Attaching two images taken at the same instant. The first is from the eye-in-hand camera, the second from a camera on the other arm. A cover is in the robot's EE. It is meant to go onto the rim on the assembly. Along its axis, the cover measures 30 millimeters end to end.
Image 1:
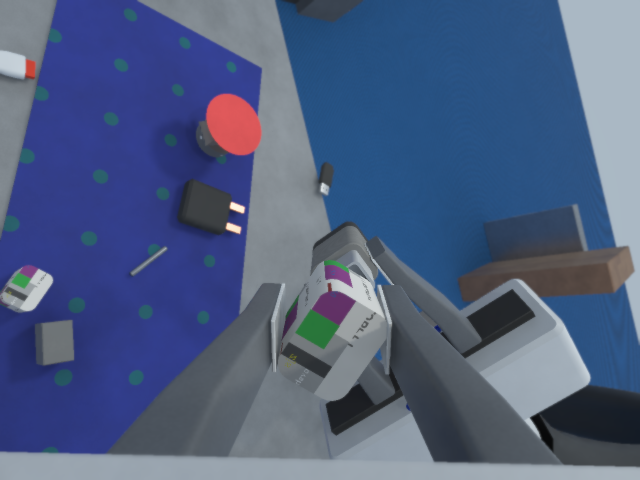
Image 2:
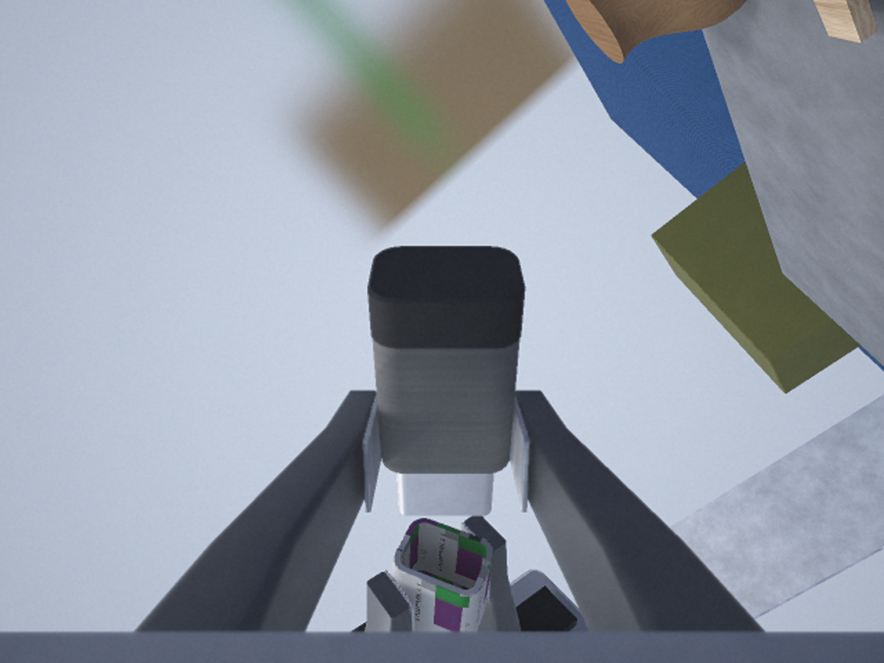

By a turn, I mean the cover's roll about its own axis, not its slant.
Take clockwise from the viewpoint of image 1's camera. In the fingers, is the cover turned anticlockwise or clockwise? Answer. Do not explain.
clockwise
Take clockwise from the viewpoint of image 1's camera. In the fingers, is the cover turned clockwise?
yes
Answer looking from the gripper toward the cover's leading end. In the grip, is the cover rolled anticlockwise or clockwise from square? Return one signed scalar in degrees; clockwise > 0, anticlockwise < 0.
31.8
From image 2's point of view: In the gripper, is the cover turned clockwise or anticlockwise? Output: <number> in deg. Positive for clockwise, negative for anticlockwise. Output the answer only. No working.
-31.8
